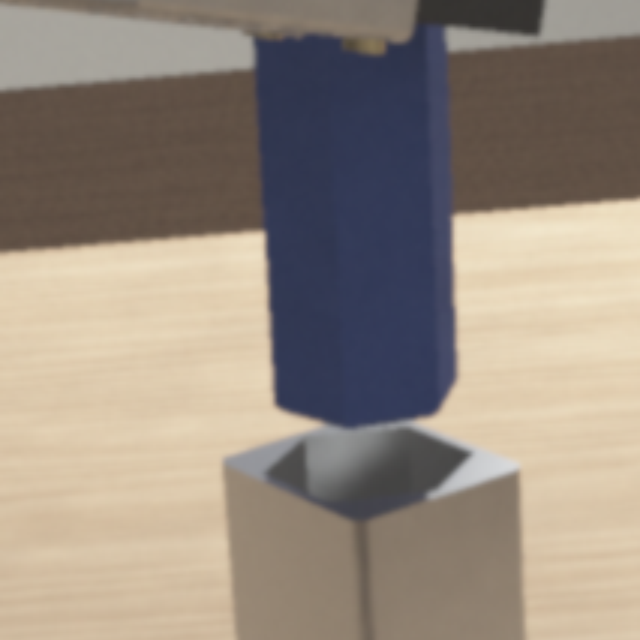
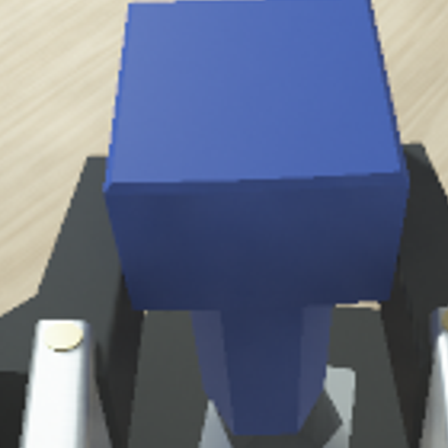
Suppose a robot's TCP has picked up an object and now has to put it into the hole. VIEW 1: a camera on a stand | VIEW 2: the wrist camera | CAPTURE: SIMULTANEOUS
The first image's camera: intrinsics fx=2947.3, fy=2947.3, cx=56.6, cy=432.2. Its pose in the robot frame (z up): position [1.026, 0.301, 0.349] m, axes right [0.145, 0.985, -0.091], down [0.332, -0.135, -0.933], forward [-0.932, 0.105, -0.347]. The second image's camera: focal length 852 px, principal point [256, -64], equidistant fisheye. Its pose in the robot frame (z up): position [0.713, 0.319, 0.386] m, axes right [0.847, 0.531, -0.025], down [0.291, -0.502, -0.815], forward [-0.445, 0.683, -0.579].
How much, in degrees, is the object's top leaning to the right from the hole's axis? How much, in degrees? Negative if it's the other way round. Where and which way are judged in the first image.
1

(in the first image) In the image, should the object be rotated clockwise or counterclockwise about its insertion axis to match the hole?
clockwise

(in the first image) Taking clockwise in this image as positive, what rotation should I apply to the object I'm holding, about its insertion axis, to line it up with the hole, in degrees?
+10°

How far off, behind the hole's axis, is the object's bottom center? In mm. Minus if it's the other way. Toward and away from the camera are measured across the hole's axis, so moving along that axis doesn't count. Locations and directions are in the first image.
4

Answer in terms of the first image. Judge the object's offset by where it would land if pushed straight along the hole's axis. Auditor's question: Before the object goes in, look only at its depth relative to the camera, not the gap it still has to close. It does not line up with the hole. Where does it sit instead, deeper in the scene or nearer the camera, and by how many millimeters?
Deeper in the scene, 4 mm
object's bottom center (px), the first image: [366, 400]
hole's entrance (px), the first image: [368, 463]
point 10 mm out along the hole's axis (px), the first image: [364, 391]
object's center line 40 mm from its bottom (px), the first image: [353, 103]
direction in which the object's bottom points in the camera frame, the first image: [0.08, 0.94, 0.34]
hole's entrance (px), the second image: [278, 416]
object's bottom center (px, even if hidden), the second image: [264, 390]
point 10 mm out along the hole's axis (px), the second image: [278, 399]
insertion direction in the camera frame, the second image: [0.02, 0.81, 0.58]
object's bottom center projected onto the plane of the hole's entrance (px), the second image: [265, 403]
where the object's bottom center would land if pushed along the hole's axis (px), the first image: [369, 450]
